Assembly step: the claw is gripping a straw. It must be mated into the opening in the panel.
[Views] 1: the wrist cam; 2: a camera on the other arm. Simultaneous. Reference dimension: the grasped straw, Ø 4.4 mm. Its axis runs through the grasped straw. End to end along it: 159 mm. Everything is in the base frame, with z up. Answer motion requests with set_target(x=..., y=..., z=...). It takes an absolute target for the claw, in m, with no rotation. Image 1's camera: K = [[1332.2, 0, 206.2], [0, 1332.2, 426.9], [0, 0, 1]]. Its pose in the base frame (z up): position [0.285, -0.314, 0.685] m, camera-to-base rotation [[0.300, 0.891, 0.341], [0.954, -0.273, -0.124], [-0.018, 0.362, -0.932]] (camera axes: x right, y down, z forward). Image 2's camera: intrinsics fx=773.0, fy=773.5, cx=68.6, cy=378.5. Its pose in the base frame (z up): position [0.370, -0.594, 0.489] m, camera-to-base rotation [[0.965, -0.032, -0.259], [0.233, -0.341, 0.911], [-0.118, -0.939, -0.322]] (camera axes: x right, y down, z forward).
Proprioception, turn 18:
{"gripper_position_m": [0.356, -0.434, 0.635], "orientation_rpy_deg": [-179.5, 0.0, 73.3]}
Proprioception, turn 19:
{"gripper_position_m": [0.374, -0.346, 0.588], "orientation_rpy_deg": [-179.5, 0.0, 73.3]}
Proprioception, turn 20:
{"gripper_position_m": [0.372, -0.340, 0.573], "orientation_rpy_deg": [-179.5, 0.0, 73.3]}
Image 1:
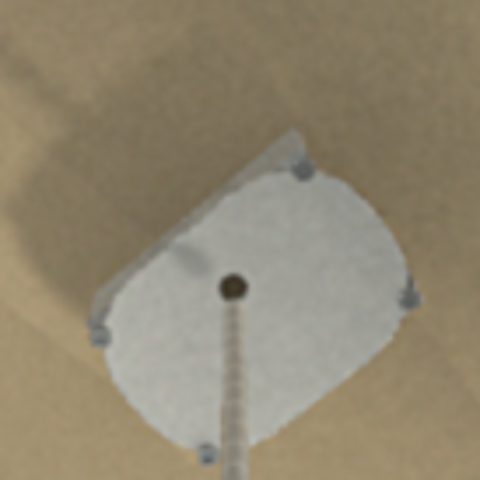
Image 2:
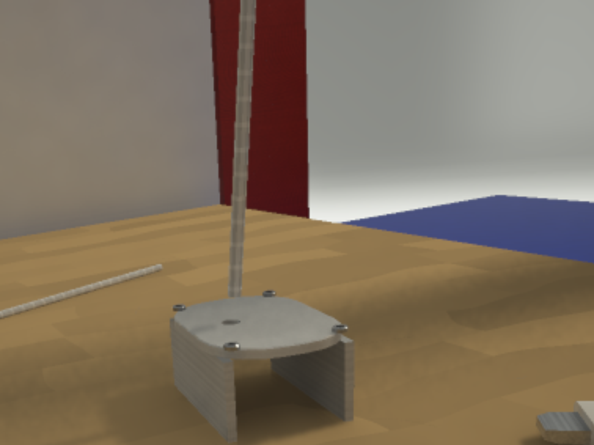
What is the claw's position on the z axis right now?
0.573 m
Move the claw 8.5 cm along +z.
set_target(x=0.372, y=-0.340, z=0.658)
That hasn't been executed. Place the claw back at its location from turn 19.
set_target(x=0.374, y=-0.346, z=0.588)
